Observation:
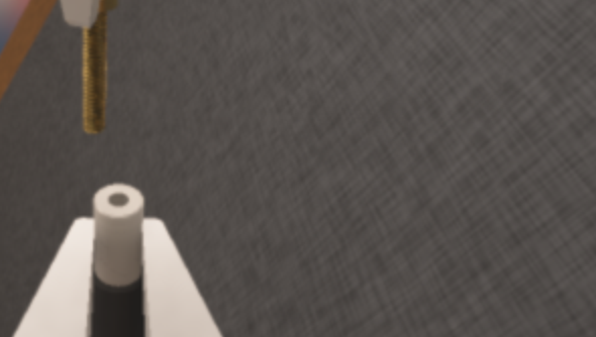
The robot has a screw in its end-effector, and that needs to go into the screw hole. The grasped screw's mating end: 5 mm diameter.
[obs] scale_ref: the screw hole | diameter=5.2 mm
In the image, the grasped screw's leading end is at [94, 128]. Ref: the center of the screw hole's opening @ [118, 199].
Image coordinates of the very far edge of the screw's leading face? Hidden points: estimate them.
[94, 122]

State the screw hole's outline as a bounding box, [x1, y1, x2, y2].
[107, 192, 129, 206]

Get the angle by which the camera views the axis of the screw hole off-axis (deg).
49°

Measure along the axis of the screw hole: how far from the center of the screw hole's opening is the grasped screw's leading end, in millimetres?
20 mm

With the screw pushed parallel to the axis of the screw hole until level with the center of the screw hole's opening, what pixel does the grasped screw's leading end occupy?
[95, 197]

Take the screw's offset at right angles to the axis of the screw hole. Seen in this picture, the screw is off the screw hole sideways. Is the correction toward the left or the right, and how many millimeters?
Toward the right, 6 mm

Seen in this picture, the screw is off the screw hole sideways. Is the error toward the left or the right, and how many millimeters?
Toward the left, 6 mm
